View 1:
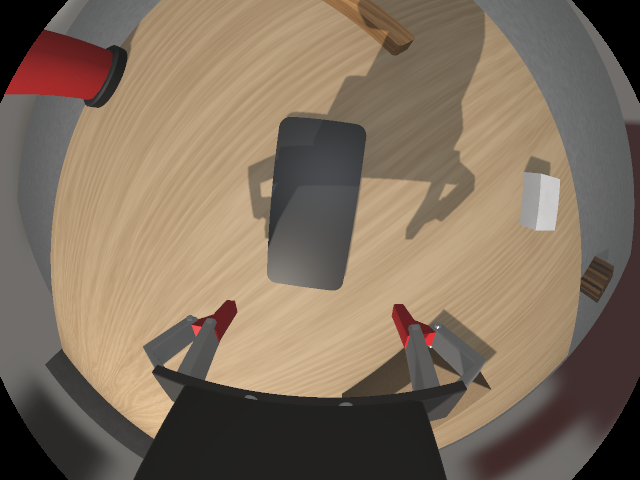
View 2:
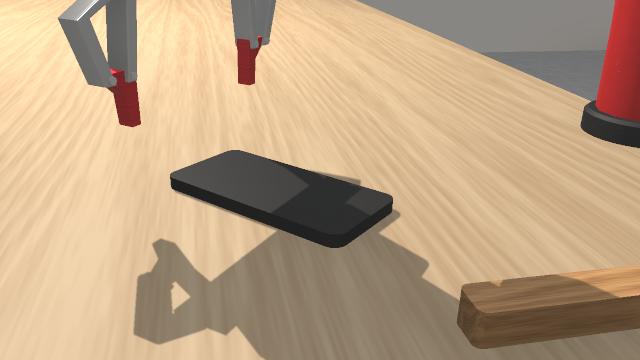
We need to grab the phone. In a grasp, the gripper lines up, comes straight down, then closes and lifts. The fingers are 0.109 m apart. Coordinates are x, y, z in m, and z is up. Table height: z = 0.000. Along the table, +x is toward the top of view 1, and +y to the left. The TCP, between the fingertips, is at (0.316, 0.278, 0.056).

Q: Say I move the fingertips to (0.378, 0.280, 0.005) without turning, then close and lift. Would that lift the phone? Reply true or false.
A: true
